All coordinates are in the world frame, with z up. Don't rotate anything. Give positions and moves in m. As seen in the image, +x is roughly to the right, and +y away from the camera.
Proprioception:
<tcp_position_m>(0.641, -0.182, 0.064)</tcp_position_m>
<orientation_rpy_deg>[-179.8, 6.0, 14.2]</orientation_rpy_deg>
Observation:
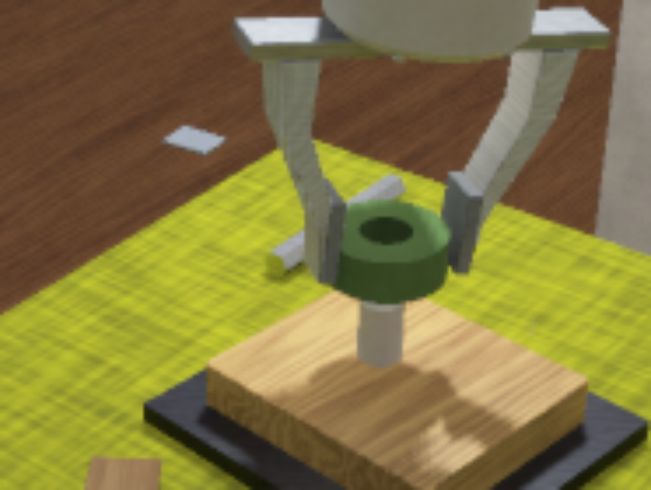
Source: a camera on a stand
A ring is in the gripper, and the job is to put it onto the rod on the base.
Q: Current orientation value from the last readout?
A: [-179.8, 6.0, 14.2]
